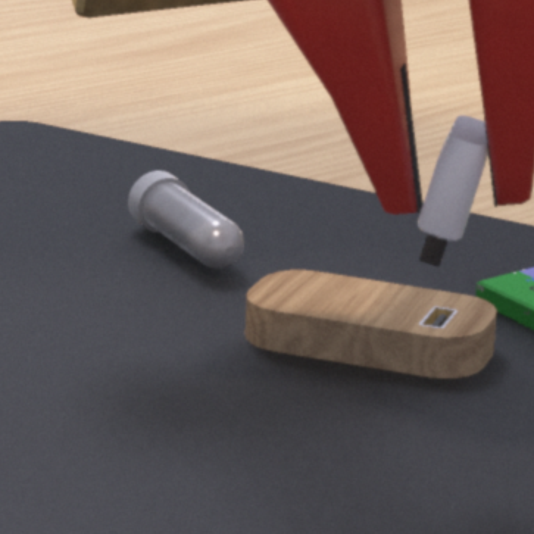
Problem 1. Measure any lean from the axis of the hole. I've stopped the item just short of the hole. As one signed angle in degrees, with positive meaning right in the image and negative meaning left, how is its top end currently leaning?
13°
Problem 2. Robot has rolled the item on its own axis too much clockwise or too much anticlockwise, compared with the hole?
anticlockwise
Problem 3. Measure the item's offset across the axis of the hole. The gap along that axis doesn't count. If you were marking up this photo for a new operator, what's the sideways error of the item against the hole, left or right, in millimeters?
Left, 2 mm
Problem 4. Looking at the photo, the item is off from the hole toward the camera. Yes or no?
Yes
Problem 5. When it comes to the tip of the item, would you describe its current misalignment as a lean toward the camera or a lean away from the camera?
Away
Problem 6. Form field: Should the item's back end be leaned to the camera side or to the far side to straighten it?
The back end should be leaned 4° to the far side.
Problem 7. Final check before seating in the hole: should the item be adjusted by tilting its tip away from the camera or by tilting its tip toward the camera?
It should be adjusted by tilting its tip 4° toward the camera.
